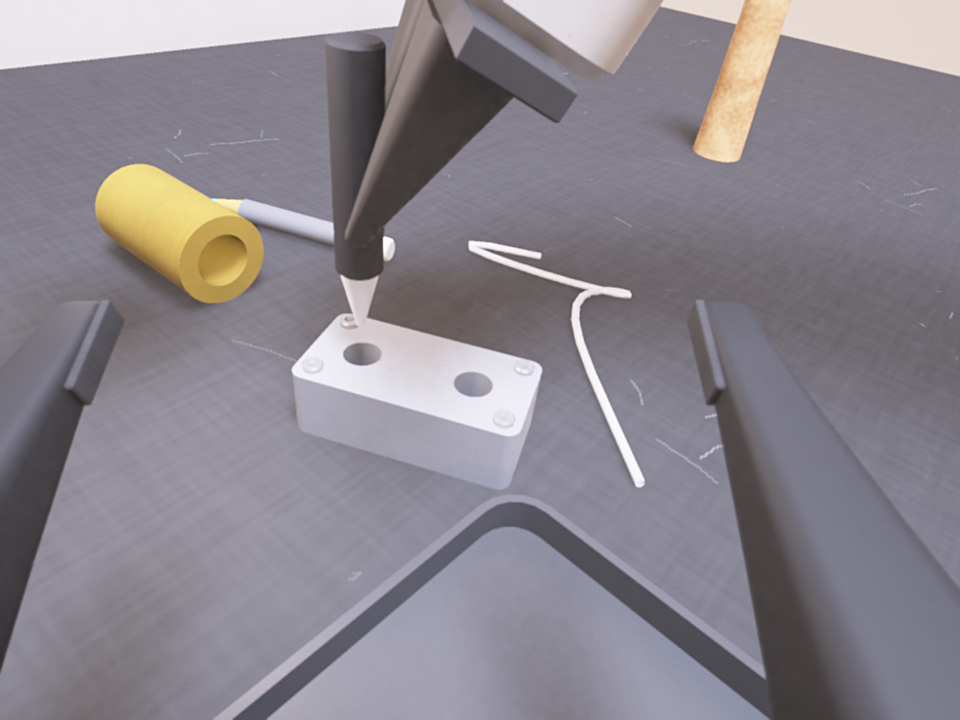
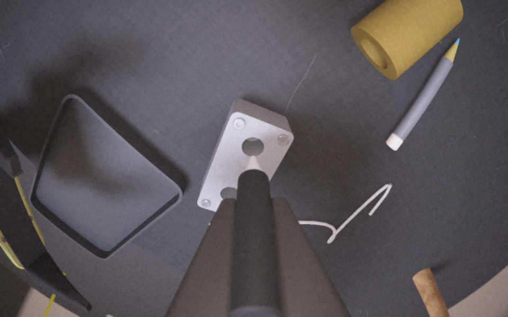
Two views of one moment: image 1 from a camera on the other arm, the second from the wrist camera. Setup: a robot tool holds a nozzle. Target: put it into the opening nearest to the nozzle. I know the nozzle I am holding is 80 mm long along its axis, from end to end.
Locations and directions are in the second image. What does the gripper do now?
It's lined up and straight, so guide it straight in.

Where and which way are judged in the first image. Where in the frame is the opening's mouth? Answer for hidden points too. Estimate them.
[362, 353]

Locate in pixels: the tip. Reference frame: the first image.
[360, 324]

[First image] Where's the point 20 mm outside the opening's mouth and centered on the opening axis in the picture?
[361, 301]

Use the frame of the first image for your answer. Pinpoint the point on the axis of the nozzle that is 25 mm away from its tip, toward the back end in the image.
[359, 252]

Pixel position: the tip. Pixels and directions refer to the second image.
[253, 157]

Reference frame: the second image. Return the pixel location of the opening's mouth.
[252, 147]

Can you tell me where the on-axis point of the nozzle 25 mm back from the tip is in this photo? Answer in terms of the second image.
[253, 188]

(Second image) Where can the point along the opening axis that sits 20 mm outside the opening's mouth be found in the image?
[253, 167]

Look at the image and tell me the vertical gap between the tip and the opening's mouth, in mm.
12

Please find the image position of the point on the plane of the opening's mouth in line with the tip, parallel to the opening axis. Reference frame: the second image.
[252, 146]

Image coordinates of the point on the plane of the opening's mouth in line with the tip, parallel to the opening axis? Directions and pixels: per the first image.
[361, 353]
